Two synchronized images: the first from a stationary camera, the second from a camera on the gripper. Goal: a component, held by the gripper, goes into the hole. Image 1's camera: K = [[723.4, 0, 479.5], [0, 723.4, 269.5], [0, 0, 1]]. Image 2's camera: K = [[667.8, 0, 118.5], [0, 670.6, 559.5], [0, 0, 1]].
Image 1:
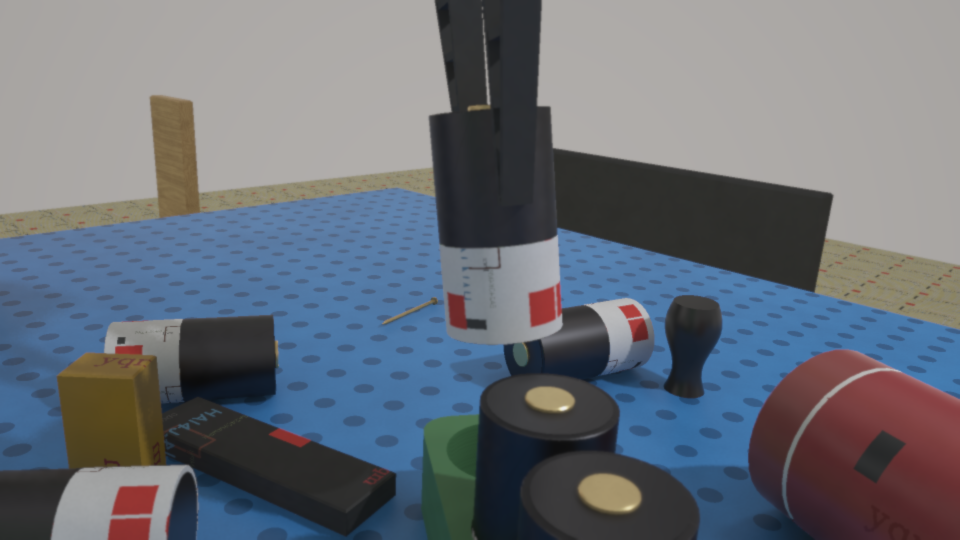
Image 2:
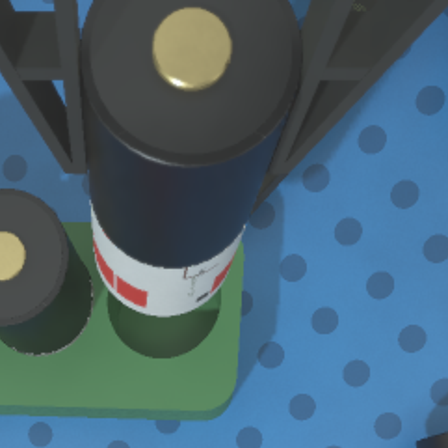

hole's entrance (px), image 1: (502, 450)
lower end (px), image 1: (504, 328)
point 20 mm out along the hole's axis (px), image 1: (507, 389)
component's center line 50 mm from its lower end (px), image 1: (492, 151)
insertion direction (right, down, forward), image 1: [-0.05, 0.95, 0.29]
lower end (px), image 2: (163, 247)
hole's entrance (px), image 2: (163, 299)
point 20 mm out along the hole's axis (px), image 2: (158, 277)
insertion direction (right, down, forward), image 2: [0.13, -0.09, 0.99]
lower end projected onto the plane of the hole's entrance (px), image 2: (172, 295)
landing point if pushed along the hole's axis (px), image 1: (496, 446)
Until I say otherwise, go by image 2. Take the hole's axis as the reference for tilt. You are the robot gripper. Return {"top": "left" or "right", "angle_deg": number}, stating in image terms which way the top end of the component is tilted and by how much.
{"top": "right", "angle_deg": 8.5}
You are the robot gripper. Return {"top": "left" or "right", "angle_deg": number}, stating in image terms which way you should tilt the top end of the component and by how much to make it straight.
{"top": "left", "angle_deg": 8.5}
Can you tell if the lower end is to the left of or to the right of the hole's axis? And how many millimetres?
right, 3 mm
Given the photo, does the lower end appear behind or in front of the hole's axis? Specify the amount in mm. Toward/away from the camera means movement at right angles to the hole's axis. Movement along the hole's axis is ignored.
behind, 1 mm
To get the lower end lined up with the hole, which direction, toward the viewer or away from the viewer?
toward
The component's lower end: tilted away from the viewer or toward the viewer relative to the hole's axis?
toward
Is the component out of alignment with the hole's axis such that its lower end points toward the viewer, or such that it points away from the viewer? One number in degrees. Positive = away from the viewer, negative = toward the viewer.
-3.6
